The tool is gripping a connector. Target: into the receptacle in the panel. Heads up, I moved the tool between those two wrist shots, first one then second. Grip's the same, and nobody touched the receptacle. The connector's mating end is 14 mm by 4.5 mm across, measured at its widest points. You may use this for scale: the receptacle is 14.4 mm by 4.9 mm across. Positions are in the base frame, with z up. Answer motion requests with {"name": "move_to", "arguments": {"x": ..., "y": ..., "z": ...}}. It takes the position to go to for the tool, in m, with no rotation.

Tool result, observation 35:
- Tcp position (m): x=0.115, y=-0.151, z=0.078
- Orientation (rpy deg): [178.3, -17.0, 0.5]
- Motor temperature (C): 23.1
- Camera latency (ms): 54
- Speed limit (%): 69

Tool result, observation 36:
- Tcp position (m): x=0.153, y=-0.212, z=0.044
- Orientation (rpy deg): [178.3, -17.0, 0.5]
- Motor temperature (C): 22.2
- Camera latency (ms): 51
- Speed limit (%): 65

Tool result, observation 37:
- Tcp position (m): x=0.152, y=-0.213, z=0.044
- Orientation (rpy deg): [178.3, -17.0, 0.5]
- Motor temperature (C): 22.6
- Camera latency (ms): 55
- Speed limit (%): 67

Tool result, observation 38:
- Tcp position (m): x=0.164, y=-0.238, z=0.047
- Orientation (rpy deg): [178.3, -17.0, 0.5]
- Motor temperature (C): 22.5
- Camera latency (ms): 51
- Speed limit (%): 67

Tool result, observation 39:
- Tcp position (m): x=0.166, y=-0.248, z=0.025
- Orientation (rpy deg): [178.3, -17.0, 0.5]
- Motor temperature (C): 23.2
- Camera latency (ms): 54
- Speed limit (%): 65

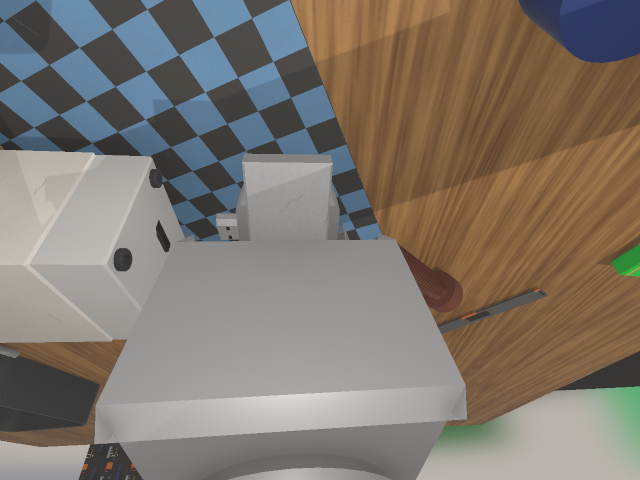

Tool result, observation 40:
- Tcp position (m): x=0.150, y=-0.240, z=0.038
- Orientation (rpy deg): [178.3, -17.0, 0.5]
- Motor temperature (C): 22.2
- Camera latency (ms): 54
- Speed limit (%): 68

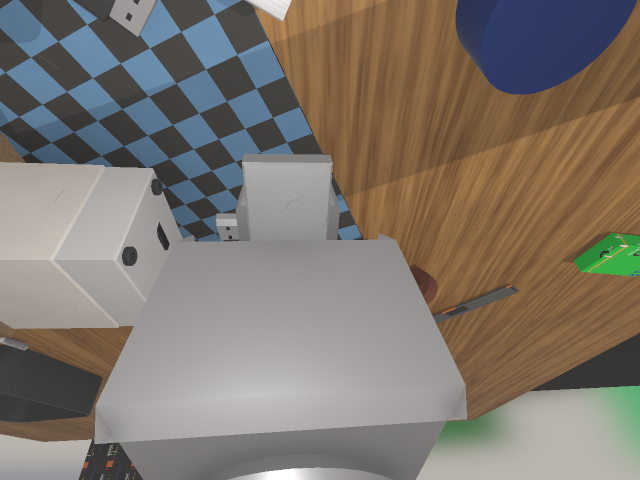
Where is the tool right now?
x=0.150, y=-0.240, z=0.038

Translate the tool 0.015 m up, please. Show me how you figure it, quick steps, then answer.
Now at x=0.150, y=-0.240, z=0.038
Move by x=0.000, y=0.000, z=0.015
x: 0.150 + 0.000 = 0.150
y: -0.240 + 0.000 = -0.240
z: 0.038 + 0.015 = 0.053
=> {"name": "move_to", "arguments": {"x": 0.150, "y": -0.240, "z": 0.053}}
